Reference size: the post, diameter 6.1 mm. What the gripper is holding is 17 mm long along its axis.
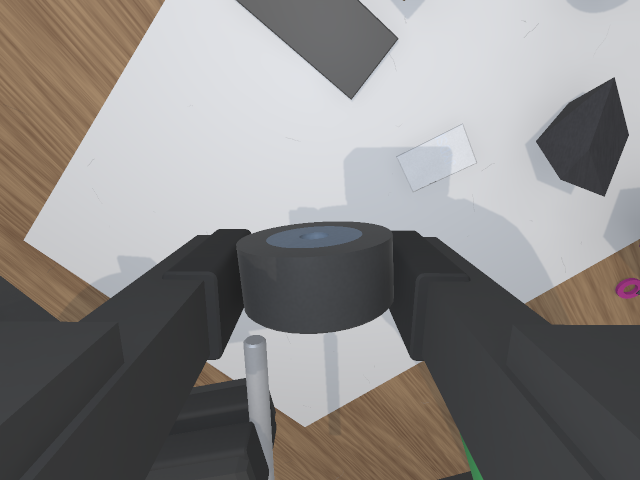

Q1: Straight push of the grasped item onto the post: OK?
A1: Not yet. Swing the grasped item's rear end 3° to the right and 3° nearer to the camera, pivoting on its leading end. Move the grasped item 17.4 mm to the left and 2.3 mm further from the camera. Then slide it straight on.
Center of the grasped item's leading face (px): (319, 299)
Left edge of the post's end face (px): (245, 340)
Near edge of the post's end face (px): (253, 344)
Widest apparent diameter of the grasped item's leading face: 149 px
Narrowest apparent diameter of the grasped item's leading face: 60 px
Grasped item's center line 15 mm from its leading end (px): (314, 243)
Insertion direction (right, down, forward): [0.01, 0.96, 0.28]
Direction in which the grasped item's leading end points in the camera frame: [0.07, 0.97, 0.23]
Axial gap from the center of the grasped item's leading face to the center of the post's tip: 11.9 mm
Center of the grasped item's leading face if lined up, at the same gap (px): (251, 299)
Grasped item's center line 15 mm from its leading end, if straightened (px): (318, 243)
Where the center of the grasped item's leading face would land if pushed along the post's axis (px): (319, 339)
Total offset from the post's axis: 17.5 mm
